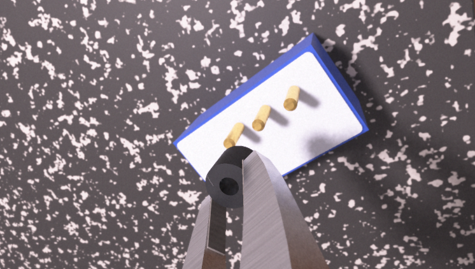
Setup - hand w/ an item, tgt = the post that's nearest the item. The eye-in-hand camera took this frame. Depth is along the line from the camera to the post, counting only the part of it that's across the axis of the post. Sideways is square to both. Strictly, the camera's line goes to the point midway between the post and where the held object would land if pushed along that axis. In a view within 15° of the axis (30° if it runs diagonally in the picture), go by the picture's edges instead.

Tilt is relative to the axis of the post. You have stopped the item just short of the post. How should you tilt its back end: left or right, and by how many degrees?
Right, 3°

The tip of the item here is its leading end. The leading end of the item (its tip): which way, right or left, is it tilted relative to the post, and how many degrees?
Right, 3°
